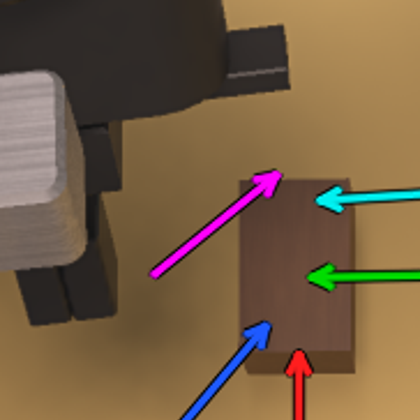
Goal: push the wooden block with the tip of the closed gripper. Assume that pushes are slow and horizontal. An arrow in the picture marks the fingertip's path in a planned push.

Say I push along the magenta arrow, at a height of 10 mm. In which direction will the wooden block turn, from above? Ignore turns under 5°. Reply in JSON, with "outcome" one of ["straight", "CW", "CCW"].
{"outcome": "CW"}
